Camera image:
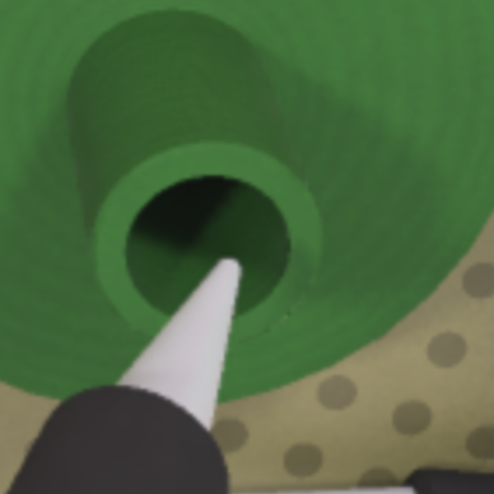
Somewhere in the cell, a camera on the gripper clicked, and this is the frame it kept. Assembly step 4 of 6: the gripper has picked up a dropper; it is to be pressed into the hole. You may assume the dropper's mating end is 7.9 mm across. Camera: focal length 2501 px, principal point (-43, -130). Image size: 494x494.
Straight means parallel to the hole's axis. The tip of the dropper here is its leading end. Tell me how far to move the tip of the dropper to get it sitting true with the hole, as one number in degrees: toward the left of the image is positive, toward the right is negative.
20.5°
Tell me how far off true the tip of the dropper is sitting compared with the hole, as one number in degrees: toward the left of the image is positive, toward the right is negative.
-20.5°
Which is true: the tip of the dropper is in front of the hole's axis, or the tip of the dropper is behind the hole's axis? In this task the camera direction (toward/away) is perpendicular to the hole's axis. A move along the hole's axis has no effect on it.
in front
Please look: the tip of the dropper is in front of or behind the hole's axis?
in front
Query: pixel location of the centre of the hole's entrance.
(207, 250)
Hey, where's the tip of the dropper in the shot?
(228, 268)
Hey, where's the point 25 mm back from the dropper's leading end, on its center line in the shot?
(132, 472)
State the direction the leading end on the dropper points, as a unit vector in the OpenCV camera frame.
[0.32, -0.34, 0.88]
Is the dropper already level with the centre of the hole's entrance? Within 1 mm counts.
no
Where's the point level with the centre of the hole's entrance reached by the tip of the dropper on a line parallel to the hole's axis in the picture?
(207, 194)
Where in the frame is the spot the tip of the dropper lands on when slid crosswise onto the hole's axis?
(228, 327)
